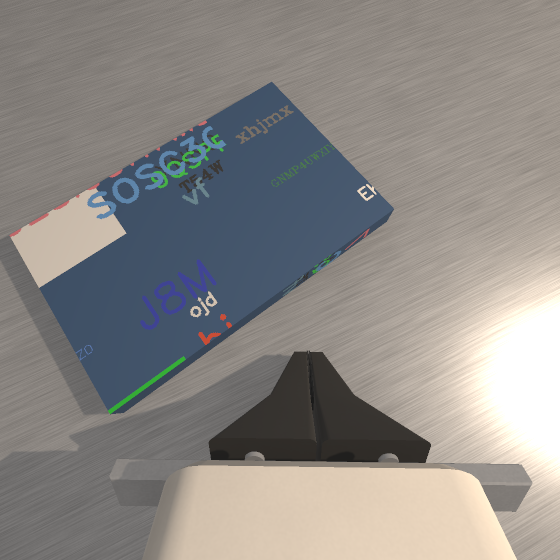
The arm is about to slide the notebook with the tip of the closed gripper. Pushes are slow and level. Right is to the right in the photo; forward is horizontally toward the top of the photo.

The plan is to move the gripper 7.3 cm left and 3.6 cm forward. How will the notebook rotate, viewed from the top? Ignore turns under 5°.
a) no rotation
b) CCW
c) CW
c
